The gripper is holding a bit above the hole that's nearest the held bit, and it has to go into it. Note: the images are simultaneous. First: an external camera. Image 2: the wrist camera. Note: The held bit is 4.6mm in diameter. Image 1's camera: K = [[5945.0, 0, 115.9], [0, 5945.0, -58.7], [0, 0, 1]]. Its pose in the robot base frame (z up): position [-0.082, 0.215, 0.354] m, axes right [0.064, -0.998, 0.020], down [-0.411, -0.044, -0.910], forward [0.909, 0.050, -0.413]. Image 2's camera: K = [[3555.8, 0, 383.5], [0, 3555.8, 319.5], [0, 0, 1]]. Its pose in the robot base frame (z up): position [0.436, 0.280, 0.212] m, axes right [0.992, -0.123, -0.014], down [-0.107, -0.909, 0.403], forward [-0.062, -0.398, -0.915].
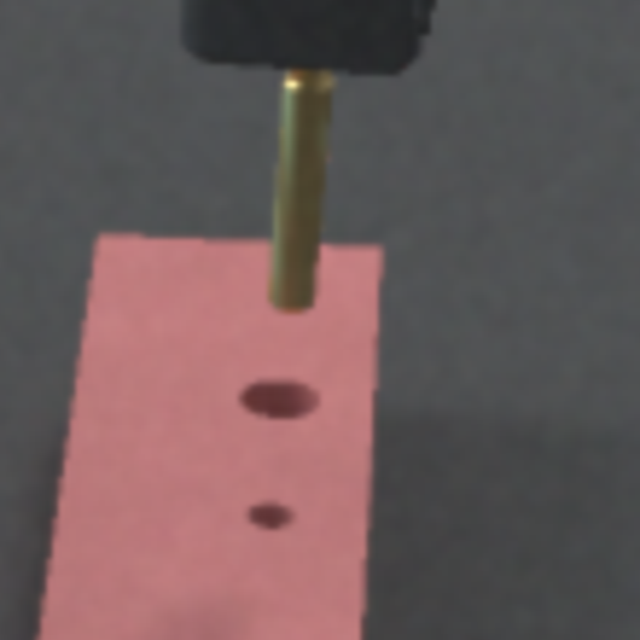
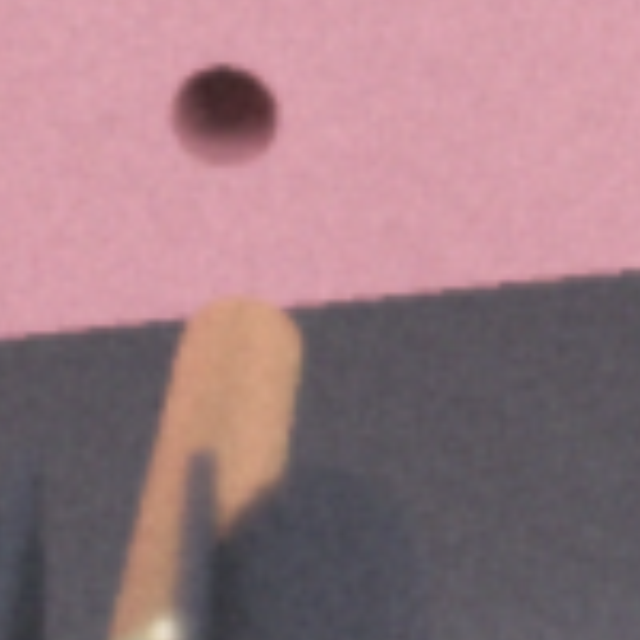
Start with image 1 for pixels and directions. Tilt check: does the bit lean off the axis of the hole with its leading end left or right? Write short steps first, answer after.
Leading end at (290, 304)
20 mm back along its center line: (305, 121)
If it were straight, that would be at (297, 116)
The difference has a component of 8.2 px right
At about 10.62 px/mm, that's 8.2 / 10.62 = 0.8 mm
Its back end leans asin(0.8 / 20) = 2° that way, so its leading end points left
Final answer: Left

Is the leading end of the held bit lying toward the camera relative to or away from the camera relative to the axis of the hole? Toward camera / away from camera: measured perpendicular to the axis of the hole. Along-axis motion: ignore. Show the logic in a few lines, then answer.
Image 1: leading end at (290, 304), hole at (270, 515)
Image 2: leading end at (242, 344), hole at (224, 116)
Let g be the gap along the axis, d the offset away from image 1's camera, and s the offset to the right in image 1
s ≈ 1.2 mm
In image 1 it looks 20.2 mm out along the axis: 0.87 g + 0.5 d = 20.2
In image 2 it looks 2.1 mm across the axis (right is positive): 0.95 d + 0.3 s = 2.1
Solving: g = 22.2 mm, d = 1.8 mm
Final answer: Away

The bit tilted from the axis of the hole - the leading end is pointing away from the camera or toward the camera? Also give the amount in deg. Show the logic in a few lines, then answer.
Leading end at (290, 304)
20 mm back along its center line: (305, 121)
If it were straight, that would be at (297, 116)
The difference has a component of 4.6 px toward the camera
At about 4.67 px/mm, that's 4.6 / 4.67 = 1.0 mm
Its back end leans asin(1.0 / 20) = 3° that way, so its leading end points away from the camera
Final answer: Away, 3°
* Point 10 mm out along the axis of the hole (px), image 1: (273, 425)
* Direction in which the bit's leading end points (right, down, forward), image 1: [-0.06, 0.89, 0.46]
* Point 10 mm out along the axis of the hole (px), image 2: (211, 201)
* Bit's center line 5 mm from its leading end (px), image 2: (230, 404)
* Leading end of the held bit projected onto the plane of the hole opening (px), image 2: (268, 137)
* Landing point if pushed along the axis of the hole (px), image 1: (283, 507)

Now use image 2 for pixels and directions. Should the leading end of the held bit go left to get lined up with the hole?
Yes

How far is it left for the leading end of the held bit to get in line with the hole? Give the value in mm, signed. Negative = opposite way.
2.0
